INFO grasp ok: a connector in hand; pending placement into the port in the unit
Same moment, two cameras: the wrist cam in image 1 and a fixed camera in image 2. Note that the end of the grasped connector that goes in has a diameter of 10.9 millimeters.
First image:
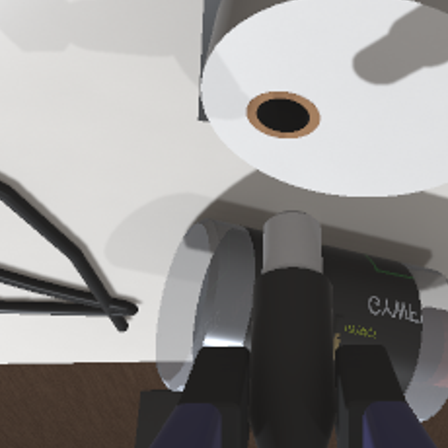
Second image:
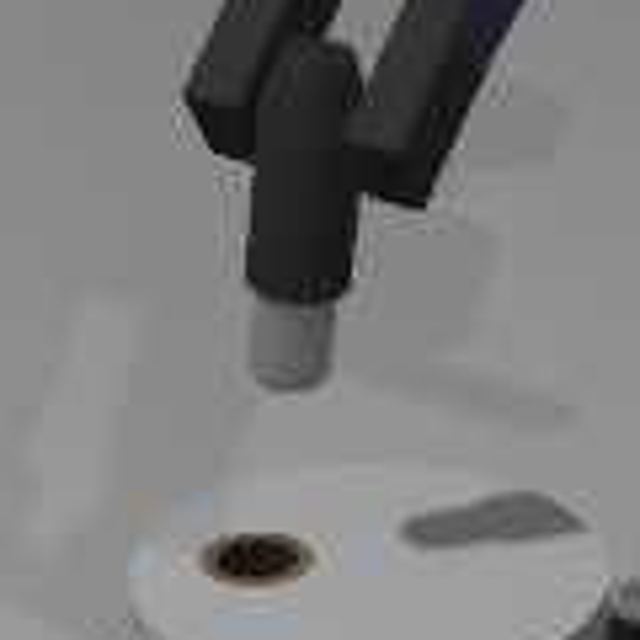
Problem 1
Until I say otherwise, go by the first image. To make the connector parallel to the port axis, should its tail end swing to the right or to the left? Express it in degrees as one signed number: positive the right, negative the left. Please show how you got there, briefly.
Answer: Tip at [292, 221]
30 mm back along its center line: [292, 374]
If it were straight, that would be at [273, 376]
The difference has a component of 18.2 px to the right
At about 6.02 px/mm, that's 18.2 / 6.02 = 3.0 mm
Its tail end leans asin(3.0 / 30) = 6° that way, so its tip points to the left
So: -6
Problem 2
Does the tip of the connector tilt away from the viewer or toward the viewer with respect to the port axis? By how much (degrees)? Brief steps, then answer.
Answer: Tip at [292, 221]
30 mm back along its center line: [292, 374]
If it were straight, that would be at [273, 376]
The difference has a component of 3.2 px toward the viewer
At about 2.2 px/mm, that's 3.2 / 2.2 = 1.5 mm
Its tail end leans asin(1.5 / 30) = 3° that way, so its tip points away from the viewer
So: 3° away
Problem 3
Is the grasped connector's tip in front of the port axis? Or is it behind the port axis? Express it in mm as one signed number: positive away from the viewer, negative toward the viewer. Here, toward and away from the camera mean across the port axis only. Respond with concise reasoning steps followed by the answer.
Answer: The first image: tip at [292, 221], port at [283, 115]
The second image: tip at [287, 380], port at [256, 559]
Let g be the gap along the axis, d the offset away from the first image's camera, and s the offset to the right in the first image
s ≈ 4.6 mm
In the first image it looks 19.7 mm out along the axis: 0.78 g + 0.62 d - 0.01 s = 19.7
In the second image it looks 23.2 mm out along the axis: 0.89 g - 0.39 d - 0.25 s = 23.2
Solving: g = 26.6 mm, d = -1.7 mm
So: -1.7
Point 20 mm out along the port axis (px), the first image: [271, 193]
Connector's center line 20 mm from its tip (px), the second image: [301, 236]
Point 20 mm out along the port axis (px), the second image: [252, 425]
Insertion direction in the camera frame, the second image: [0.04, 0.79, 0.62]
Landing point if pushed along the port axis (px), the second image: [291, 561]
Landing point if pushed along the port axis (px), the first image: [305, 113]
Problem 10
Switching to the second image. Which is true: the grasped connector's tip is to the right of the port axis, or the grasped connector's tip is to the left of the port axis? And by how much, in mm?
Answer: 4.9 mm right
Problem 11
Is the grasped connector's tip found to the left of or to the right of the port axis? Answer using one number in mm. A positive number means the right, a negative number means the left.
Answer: 4.9
